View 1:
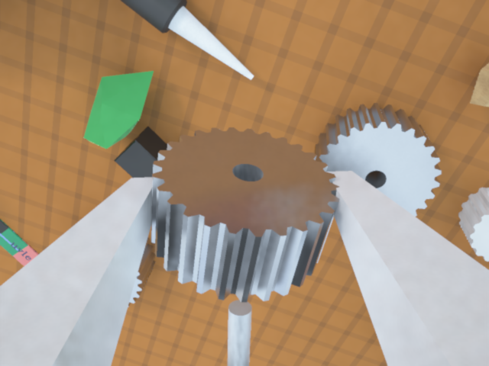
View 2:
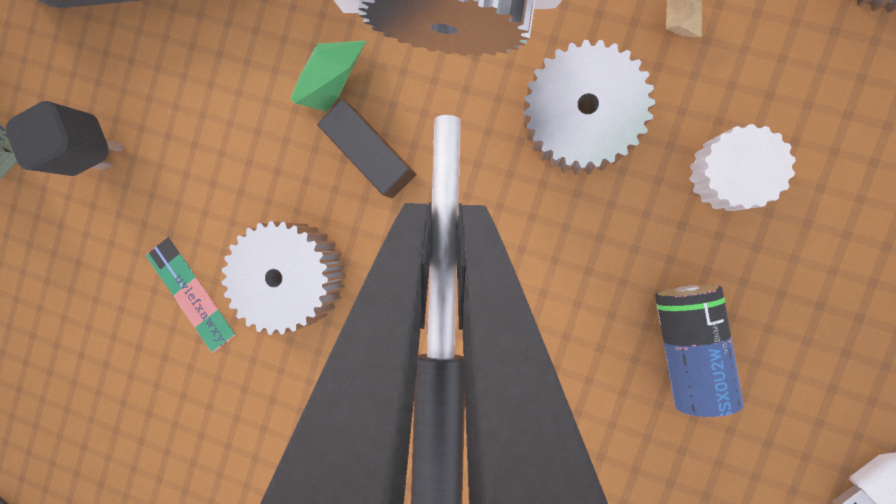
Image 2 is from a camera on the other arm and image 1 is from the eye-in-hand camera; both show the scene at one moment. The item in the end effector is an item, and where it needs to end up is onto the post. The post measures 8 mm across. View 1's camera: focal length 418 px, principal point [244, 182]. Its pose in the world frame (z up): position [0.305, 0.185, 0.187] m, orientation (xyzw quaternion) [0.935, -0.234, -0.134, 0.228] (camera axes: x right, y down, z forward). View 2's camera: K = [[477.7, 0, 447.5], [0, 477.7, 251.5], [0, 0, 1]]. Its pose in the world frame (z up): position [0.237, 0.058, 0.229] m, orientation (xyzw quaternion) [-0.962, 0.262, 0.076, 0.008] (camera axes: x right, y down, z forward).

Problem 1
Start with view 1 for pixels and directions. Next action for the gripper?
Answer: Swing the item's back end 7° to the left and 11° away from the viewer, pivoting on its leading end. Shift the item 1.8 mm to the right. Then slide it straight on.
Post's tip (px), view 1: [240, 307]
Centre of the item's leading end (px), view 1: [236, 234]
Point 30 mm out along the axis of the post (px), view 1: [242, 231]
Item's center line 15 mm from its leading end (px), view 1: [243, 196]
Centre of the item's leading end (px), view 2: [444, 29]
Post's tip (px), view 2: [447, 119]
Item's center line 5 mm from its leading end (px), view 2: [446, 12]
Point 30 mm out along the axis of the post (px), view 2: [450, 24]
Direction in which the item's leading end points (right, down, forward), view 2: [-0.14, 0.98, 0.12]
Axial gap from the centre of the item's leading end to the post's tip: 28.8 mm
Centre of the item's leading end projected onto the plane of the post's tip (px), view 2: [441, 120]
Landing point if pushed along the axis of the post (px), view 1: [234, 306]
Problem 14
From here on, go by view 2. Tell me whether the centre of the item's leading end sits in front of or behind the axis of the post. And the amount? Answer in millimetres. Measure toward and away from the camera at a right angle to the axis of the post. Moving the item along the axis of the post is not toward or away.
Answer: Behind, 0.4 mm
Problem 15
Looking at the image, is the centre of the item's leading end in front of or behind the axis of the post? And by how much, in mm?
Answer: Behind, 0.4 mm
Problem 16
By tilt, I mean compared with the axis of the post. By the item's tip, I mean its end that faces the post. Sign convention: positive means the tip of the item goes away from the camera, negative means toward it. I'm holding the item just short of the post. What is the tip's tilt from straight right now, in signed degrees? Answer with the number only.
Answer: 12
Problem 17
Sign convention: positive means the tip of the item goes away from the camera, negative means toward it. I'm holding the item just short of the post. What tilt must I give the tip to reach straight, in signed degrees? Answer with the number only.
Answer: -12
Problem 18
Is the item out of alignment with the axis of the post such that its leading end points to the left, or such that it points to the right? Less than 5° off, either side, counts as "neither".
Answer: Left
